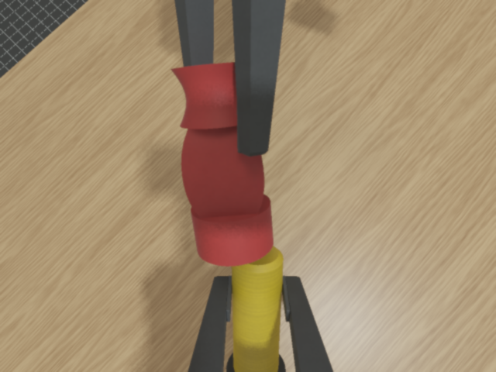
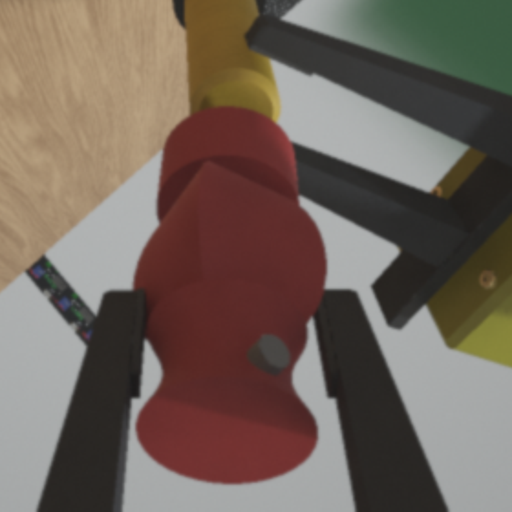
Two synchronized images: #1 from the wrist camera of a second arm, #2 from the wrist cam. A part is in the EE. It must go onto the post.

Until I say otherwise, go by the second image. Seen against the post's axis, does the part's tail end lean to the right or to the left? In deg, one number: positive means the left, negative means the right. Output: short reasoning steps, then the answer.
Leading end at (227, 159)
50 mm back along its center line: (226, 349)
If it were straight, that would be at (248, 336)
The difference has a component of 23.9 px to the left
At about 6.03 px/mm, that's 23.9 / 6.03 = 4.0 mm
Its tail end leans asin(4.0 / 50) = 5° that way, so its leading end points to the right
=> +5
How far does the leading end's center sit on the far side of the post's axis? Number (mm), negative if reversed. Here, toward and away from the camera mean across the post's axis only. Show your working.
The second image: leading end at (227, 159), post at (235, 113)
The first image: leading end at (235, 244), post at (257, 252)
Let g be the gap along the axis, d the offset away from the second image's camera, and s the offset to the right in the second image
s ≈ -3.1 mm
In the second image it looks 9.8 mm out along the axis: 0.53 g + 0.85 d + 0.01 s = 9.8
In the first image it looks 2.8 mm out along the axis: 0.83 g - 0.35 d - 0.43 s = 2.8
Solving: g = 5.3 mm, d = 8.3 mm
=> +8.3
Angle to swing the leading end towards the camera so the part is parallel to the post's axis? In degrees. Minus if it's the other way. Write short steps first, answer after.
Leading end at (227, 159)
50 mm back along its center line: (226, 349)
If it were straight, that would be at (248, 336)
The difference has a component of 11.4 px further from the camera
At about 4.25 px/mm, that's 11.4 / 4.25 = 2.7 mm
Its tail end leans asin(2.7 / 50) = 3° that way, so its leading end points nearer to the camera
=> -3
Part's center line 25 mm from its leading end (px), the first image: (228, 183)
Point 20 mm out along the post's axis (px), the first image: (257, 207)
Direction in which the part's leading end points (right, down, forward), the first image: [0.09, 0.94, 0.33]
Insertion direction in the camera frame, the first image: [0.00, 0.93, 0.36]
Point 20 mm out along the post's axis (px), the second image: (243, 166)
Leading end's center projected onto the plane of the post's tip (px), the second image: (226, 145)
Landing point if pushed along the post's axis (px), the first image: (235, 256)
